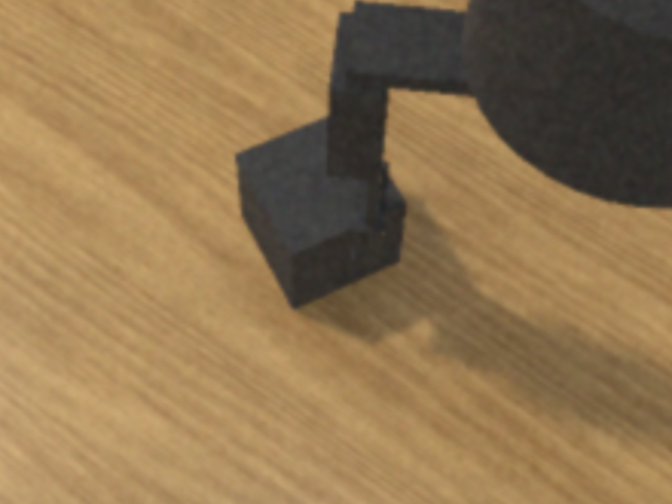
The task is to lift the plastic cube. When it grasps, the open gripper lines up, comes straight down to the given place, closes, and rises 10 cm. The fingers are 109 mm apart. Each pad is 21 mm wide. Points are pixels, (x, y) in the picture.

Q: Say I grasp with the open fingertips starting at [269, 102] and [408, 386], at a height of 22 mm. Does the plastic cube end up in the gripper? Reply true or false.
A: true
